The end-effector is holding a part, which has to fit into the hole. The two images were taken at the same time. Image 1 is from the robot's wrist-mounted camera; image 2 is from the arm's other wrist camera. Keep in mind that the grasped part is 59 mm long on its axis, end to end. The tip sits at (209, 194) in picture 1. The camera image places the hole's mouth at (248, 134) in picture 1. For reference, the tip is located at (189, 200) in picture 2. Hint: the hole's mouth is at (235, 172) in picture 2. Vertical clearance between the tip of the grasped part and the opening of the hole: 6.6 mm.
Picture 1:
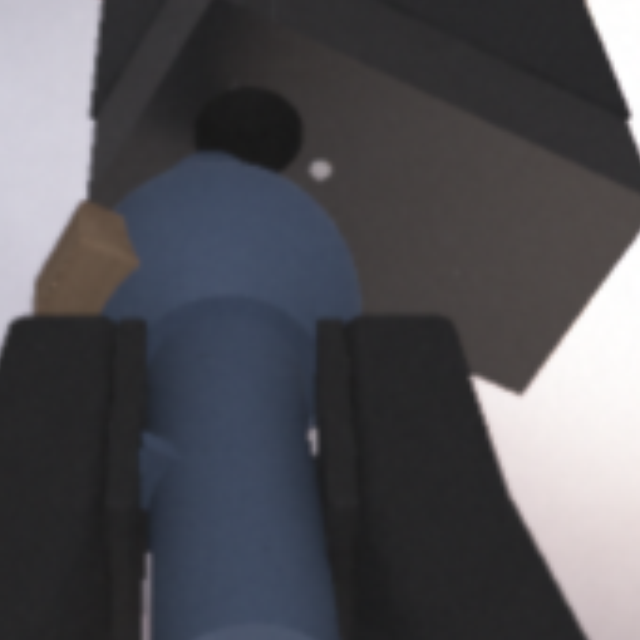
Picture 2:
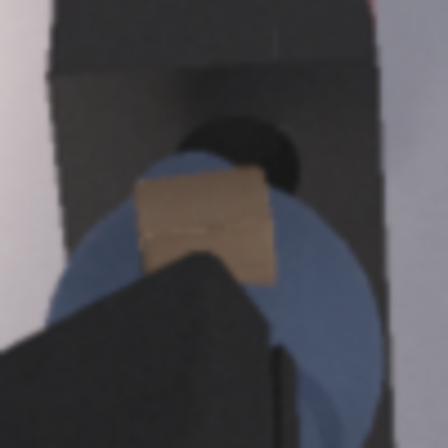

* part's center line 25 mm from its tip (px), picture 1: (222, 363)
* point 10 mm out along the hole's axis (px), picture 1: (251, 197)
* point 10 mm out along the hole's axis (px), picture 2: (239, 249)
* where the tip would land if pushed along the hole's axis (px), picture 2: (188, 151)
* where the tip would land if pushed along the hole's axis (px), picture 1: (209, 153)
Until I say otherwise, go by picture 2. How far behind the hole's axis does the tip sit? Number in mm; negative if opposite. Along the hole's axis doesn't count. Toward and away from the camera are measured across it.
-2.3
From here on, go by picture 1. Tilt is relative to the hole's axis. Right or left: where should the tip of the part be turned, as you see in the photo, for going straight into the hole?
right
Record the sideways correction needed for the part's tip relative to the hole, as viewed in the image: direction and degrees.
Right, 3°
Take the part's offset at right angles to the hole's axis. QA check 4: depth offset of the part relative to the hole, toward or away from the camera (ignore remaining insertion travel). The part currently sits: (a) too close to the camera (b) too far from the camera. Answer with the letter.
b
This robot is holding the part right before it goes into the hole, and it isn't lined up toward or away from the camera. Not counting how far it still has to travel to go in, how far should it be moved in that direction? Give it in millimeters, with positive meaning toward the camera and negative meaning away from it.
+2.1 mm
